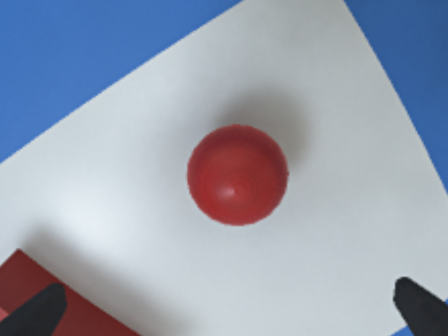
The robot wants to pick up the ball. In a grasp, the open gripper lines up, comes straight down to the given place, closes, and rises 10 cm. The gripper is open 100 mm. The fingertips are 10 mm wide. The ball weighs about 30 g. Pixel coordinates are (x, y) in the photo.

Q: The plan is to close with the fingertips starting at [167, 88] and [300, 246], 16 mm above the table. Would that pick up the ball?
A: Yes.
